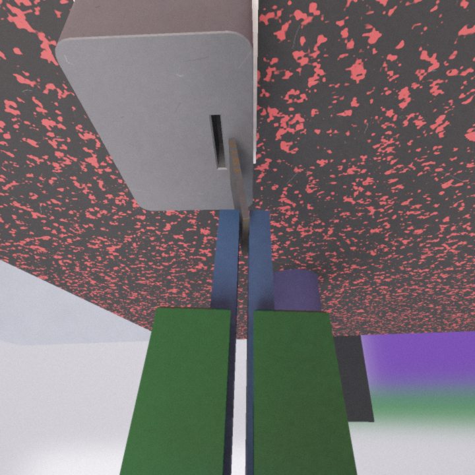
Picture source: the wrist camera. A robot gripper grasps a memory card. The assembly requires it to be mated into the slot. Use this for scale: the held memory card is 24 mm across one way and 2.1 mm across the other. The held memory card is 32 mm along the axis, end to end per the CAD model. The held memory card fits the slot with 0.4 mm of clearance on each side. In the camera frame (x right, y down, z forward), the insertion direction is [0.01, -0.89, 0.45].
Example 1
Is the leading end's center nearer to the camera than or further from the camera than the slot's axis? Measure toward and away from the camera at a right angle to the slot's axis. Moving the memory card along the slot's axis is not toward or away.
Further

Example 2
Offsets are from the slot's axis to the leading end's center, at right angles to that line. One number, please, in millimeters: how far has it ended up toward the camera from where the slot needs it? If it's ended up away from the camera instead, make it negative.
-8 mm

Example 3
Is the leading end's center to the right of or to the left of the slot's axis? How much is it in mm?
Right, 5 mm

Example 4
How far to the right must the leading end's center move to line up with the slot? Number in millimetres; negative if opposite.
-5

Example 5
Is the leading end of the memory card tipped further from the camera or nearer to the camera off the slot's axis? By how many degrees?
Further, 1°

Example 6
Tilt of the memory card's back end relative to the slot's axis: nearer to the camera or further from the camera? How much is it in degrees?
Nearer, 1°

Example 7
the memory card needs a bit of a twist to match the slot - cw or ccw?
ccw

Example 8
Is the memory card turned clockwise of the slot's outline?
Yes.

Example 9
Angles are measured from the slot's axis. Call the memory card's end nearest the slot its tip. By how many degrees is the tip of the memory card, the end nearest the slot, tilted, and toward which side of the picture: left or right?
8° to the left
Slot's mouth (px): (219, 145)
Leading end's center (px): (232, 162)
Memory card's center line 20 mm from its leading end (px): (240, 207)
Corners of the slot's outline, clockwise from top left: (210, 116), (220, 116), (225, 168), (218, 168)
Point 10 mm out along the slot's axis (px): (218, 168)
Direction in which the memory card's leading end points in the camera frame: [-0.14, -0.88, 0.46]
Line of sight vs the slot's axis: 47°
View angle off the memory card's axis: 49°
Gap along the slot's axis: 0 mm
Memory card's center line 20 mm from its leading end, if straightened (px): (231, 208)
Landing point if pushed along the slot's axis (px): (232, 161)
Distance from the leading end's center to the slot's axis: 9 mm
